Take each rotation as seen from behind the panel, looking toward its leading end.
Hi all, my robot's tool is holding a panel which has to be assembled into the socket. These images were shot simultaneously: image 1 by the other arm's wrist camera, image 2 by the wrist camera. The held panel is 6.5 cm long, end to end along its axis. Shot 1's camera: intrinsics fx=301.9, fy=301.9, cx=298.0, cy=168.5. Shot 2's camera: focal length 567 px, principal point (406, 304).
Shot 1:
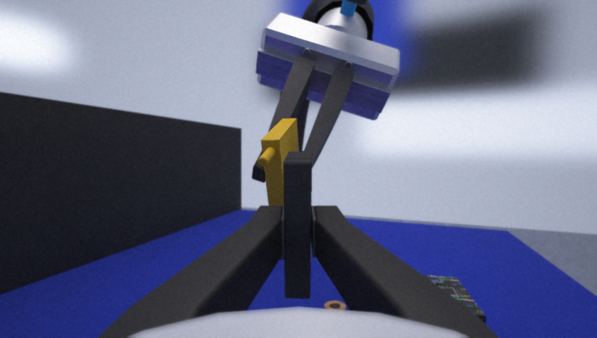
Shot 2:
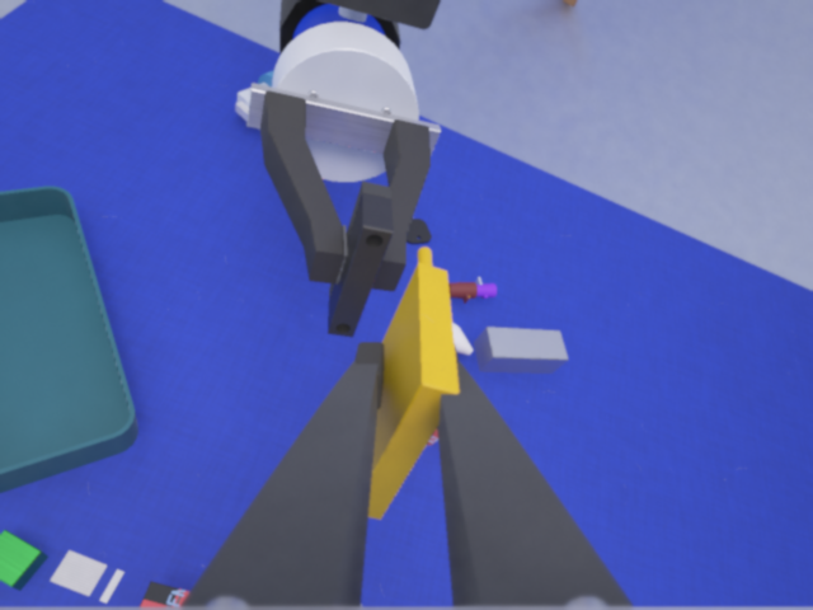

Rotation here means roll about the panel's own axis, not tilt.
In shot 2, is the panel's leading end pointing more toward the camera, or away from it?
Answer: away
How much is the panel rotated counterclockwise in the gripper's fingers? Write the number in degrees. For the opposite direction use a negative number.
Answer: -20.2
